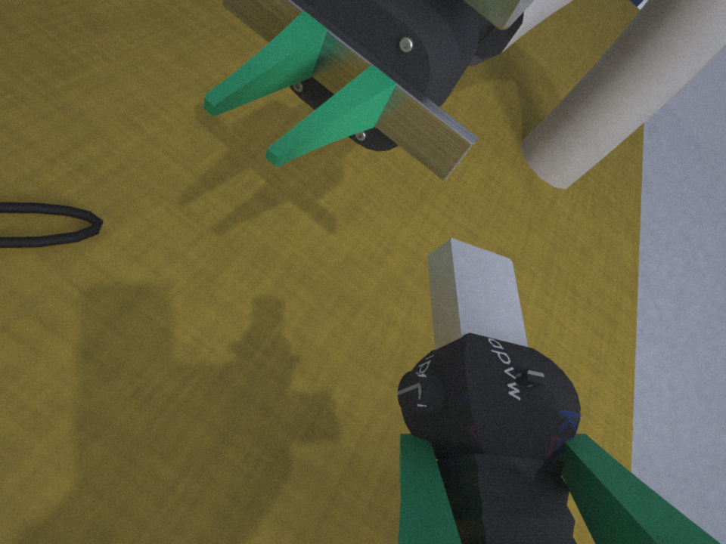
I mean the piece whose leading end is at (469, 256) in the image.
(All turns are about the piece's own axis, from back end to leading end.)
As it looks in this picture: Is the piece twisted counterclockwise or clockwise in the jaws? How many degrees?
Clockwise, 31 degrees
